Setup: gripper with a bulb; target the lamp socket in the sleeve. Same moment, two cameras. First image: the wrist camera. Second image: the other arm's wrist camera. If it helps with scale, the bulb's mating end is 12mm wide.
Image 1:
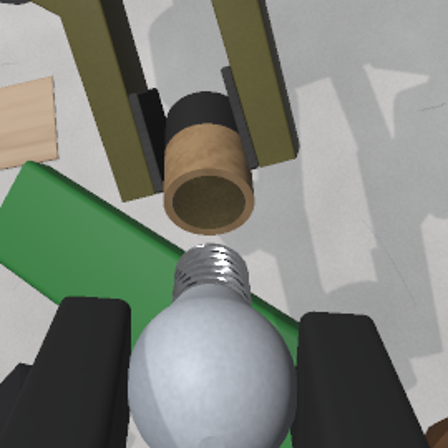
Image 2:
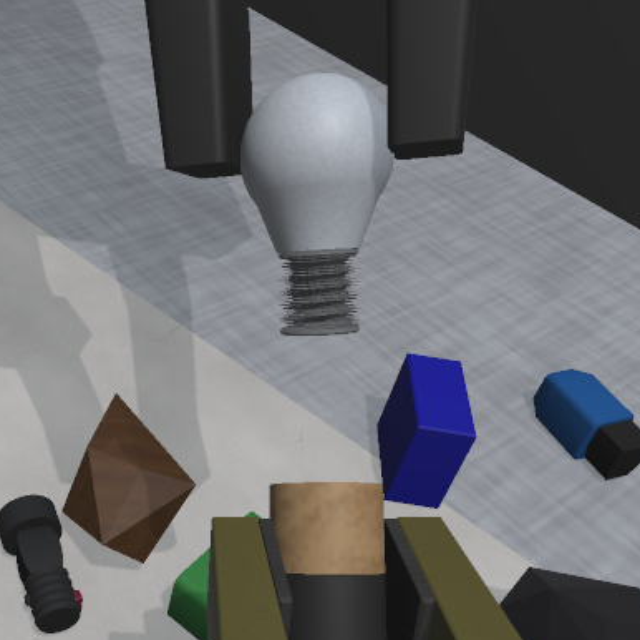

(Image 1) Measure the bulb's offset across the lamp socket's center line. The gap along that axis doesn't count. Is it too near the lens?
Yes

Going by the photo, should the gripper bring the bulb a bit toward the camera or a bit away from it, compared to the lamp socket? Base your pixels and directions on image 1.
A bit away from the camera, 5.7 mm.

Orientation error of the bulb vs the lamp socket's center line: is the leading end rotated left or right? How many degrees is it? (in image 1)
1 degree right

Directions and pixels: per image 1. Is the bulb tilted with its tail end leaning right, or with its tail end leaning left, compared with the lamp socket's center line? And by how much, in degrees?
1 degree left

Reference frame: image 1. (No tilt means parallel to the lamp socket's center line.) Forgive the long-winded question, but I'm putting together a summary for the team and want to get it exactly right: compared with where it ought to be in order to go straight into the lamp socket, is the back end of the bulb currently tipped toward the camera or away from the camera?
Toward

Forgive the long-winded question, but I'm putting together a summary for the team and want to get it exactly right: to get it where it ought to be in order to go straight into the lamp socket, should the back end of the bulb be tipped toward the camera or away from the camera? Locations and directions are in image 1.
Away
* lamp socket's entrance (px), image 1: [208, 202]
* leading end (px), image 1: [211, 274]
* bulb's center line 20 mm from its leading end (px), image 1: [211, 356]
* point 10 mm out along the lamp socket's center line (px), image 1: [210, 242]
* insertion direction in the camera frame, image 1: [0.06, -0.55, 0.83]
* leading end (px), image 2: [319, 333]
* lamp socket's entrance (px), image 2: [325, 484]
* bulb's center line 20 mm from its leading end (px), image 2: [316, 194]
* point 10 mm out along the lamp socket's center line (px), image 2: [324, 419]
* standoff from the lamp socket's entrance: 22.2 mm
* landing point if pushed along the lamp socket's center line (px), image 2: [322, 483]
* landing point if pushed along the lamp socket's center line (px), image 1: [208, 179]

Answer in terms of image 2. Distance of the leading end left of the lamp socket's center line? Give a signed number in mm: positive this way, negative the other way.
+0.5
